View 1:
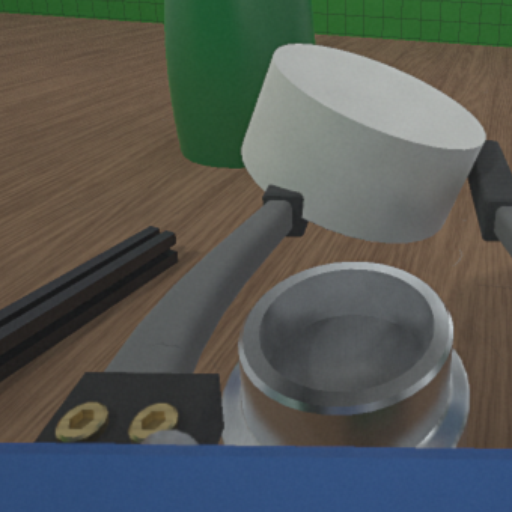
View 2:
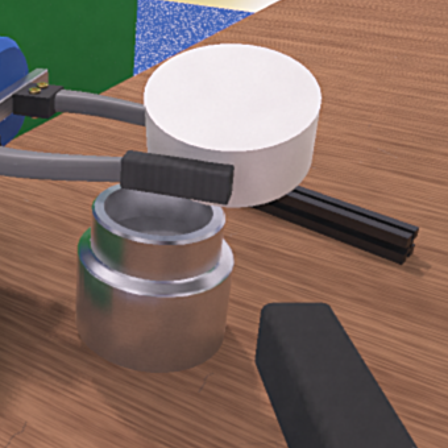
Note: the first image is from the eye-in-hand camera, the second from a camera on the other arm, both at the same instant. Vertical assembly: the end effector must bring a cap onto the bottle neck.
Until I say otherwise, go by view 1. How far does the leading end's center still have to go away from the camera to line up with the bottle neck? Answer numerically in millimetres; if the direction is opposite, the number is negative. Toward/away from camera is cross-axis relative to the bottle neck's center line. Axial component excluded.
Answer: -23.5
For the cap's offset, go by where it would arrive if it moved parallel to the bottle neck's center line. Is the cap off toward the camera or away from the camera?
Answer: away from the camera
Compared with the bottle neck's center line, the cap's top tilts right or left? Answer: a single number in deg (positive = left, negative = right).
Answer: -20
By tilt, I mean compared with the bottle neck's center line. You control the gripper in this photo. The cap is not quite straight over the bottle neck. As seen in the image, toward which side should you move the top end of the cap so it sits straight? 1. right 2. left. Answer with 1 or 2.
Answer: 2
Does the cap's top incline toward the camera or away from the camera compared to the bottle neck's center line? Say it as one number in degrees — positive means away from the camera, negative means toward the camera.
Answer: -3
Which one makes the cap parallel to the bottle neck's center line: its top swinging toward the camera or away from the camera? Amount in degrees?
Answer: 3° away
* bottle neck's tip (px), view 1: [348, 320]
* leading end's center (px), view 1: [348, 175]
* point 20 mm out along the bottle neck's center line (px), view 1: [348, 248]
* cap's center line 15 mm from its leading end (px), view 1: [368, 127]
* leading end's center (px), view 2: [227, 148]
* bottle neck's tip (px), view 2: [158, 207]
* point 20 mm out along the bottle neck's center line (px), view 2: [161, 160]
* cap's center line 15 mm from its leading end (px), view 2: [229, 117]
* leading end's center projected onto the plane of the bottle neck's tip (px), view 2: [219, 216]
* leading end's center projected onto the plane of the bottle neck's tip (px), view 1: [348, 264]
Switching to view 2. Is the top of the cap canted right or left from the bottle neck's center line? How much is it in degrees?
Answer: 4° left
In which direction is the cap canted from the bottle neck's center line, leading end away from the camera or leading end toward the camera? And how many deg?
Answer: 20° away
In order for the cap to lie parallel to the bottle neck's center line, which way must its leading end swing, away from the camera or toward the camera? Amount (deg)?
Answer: 20° toward
